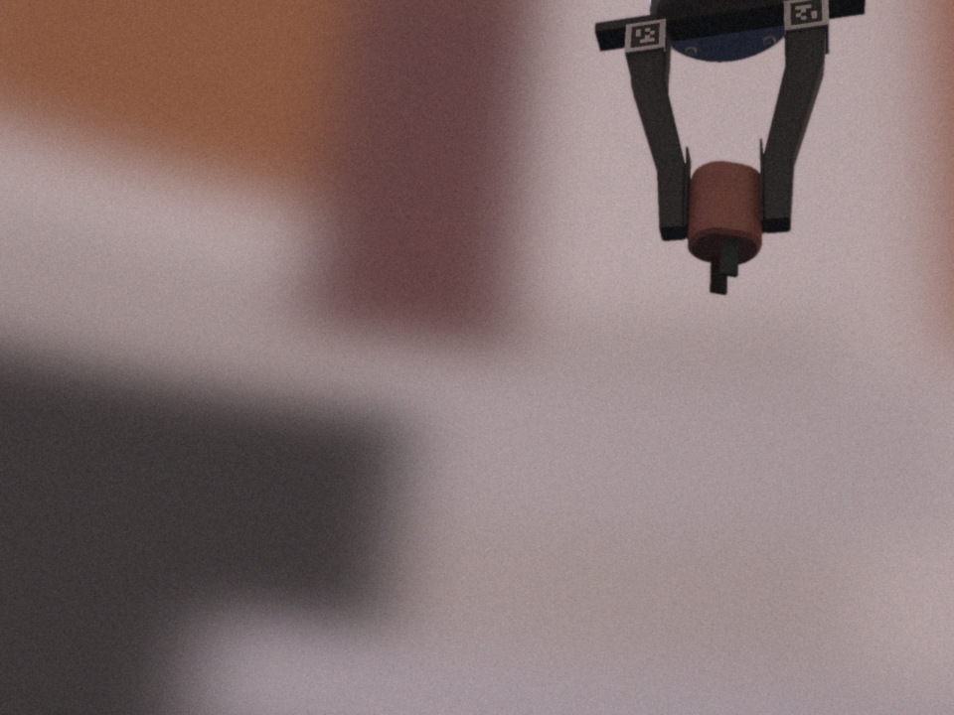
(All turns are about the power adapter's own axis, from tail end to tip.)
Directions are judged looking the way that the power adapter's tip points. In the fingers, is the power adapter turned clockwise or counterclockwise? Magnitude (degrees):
23° counterclockwise
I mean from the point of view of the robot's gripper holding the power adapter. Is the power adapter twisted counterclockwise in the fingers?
Yes
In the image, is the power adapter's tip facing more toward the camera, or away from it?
Toward
